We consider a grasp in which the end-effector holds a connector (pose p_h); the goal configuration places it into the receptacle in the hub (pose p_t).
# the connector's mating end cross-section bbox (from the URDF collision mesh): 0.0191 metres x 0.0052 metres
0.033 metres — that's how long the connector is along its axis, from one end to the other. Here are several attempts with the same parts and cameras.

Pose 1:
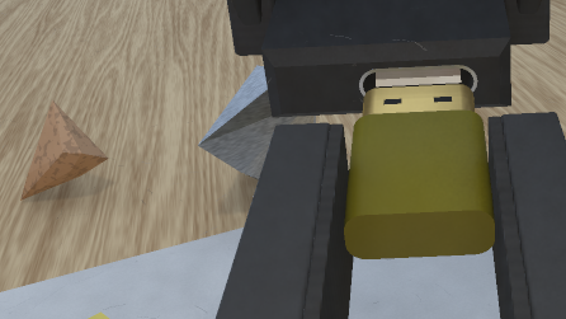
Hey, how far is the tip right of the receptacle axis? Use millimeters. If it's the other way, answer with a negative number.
0.0
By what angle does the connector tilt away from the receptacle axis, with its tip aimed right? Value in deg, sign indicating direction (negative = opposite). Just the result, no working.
0
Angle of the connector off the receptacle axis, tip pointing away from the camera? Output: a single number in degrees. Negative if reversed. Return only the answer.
0
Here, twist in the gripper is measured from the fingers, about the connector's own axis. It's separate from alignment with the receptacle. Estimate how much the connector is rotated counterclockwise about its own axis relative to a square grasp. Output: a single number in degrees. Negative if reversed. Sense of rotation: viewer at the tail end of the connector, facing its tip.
0
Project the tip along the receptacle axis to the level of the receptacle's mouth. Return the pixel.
(418, 83)
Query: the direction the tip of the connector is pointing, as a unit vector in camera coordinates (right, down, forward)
[-0.01, -0.46, 0.89]

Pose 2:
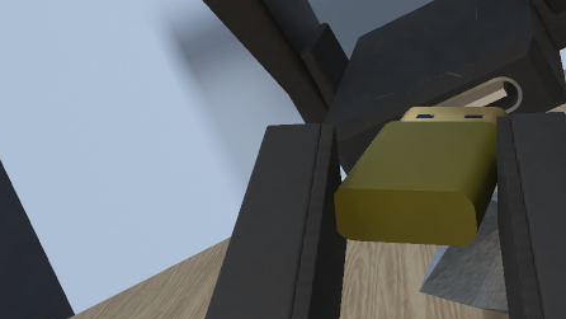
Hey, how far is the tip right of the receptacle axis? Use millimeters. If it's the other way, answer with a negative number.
-1.7
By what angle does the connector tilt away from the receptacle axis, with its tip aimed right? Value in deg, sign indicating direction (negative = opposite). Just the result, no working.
11
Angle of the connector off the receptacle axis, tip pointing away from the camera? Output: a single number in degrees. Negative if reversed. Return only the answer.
2
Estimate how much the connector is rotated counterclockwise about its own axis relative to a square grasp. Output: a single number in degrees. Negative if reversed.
3
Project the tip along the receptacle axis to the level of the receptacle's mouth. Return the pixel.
(458, 107)
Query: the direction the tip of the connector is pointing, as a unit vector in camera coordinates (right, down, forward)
[0.26, -0.26, 0.93]

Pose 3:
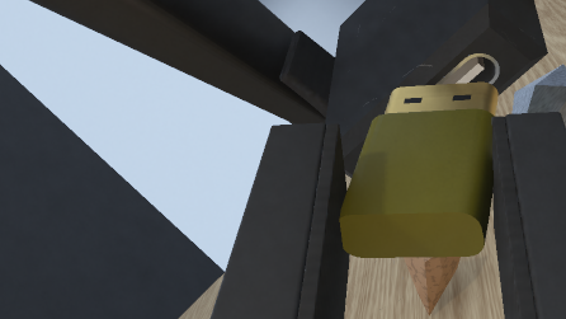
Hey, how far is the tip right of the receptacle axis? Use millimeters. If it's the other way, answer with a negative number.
-1.2
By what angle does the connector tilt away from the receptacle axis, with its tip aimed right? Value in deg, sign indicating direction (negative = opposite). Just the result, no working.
10
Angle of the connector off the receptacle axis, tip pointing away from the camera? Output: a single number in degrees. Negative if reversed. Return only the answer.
-1
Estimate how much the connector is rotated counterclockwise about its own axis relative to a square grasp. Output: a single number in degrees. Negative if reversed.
8
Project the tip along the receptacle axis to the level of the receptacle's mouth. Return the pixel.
(443, 89)
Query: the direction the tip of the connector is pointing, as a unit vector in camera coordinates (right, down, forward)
[0.17, -0.48, 0.86]

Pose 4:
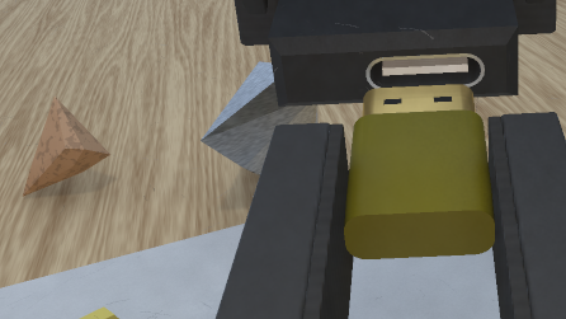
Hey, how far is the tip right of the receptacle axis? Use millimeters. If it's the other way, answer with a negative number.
-1.3
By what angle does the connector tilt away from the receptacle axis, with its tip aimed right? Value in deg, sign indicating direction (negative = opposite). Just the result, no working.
0
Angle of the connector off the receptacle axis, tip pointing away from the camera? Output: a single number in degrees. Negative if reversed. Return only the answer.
0
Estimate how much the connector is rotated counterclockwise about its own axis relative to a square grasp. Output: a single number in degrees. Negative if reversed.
0
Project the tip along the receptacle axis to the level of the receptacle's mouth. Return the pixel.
(418, 82)
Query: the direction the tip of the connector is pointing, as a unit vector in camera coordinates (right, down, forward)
[-0.01, -0.46, 0.89]

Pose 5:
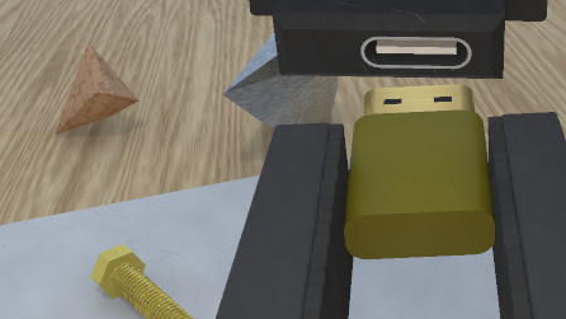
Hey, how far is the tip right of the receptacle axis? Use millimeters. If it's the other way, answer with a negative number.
1.3
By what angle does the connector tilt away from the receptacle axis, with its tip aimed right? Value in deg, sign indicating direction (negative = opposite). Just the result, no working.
-4
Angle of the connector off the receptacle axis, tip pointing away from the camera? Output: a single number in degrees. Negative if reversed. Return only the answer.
3
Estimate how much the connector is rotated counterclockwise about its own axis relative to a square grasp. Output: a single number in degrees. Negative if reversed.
0
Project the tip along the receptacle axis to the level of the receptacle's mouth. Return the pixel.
(423, 47)
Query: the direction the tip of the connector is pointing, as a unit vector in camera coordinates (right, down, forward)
[-0.01, -0.46, 0.89]

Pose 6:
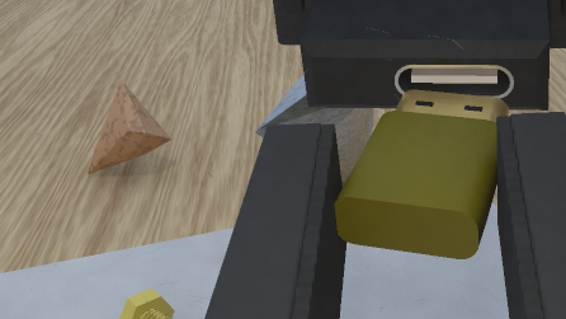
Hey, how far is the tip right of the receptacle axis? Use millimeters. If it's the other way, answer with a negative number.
0.6
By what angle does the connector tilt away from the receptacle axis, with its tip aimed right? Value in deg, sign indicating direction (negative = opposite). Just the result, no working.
9
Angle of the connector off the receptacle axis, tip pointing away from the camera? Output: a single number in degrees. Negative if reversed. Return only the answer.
3
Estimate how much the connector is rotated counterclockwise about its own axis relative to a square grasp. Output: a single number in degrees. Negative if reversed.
-1
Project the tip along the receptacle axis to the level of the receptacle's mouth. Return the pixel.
(456, 93)
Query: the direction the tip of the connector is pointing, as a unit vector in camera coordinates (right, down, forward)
[0.25, -0.39, 0.89]

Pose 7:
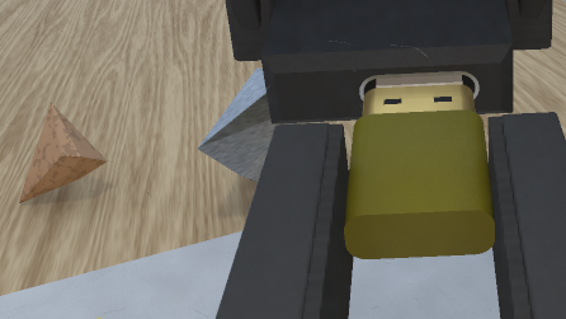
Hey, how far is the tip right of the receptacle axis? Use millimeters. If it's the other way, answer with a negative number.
-0.2
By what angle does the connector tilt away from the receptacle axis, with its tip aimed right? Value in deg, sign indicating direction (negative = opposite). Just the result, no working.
0
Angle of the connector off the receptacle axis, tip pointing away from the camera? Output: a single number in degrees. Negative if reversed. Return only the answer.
0
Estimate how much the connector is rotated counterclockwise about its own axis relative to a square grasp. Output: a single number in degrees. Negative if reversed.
0
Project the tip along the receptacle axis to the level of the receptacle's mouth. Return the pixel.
(418, 89)
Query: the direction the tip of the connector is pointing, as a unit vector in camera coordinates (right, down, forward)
[-0.01, -0.46, 0.89]

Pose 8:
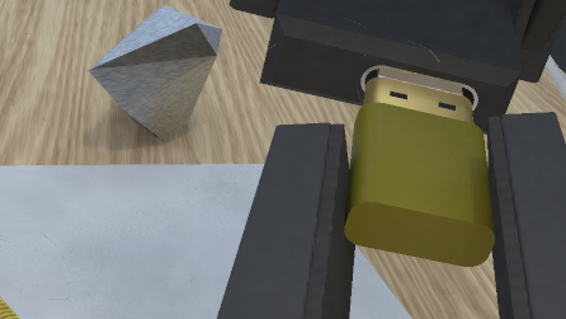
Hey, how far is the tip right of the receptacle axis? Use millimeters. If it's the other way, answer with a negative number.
-0.2
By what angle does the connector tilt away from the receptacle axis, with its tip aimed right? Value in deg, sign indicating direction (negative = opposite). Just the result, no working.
0
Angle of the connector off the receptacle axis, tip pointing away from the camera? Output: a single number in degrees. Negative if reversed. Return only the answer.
0
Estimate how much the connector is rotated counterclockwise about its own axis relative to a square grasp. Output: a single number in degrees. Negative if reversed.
-19
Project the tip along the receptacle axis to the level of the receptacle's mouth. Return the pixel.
(418, 91)
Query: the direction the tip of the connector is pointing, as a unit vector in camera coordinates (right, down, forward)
[-0.01, -0.46, 0.89]
